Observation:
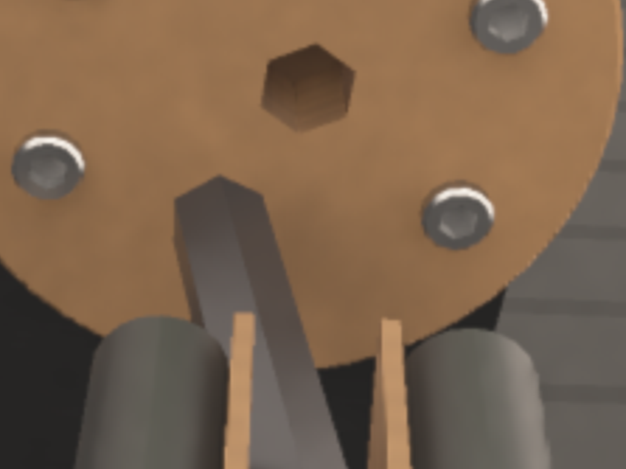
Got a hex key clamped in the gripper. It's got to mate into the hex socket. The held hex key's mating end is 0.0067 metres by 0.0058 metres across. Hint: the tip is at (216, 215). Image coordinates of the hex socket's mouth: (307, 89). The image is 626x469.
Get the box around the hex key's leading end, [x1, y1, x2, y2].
[178, 179, 254, 249]
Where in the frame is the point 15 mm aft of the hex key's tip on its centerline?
(252, 348)
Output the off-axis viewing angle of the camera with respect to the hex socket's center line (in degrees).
27°
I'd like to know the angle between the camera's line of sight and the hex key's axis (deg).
34°
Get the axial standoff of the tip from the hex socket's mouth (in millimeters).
9.7 mm
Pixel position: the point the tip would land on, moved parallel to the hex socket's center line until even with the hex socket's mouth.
(214, 144)
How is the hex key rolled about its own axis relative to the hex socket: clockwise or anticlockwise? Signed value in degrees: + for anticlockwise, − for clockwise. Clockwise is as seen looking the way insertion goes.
7
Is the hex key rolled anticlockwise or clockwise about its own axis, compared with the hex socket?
Anticlockwise
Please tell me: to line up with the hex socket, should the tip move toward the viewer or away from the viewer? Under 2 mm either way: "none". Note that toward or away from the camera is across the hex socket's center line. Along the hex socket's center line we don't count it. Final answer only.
Toward
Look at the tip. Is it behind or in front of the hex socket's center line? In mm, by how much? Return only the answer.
Behind, 3.7 mm
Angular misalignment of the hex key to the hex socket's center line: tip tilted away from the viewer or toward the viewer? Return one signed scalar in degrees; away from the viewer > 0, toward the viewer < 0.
-3
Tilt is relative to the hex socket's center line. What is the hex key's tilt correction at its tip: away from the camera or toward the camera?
The tip needs 3° away from the camera.
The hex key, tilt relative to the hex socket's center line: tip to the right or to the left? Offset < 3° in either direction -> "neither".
Left
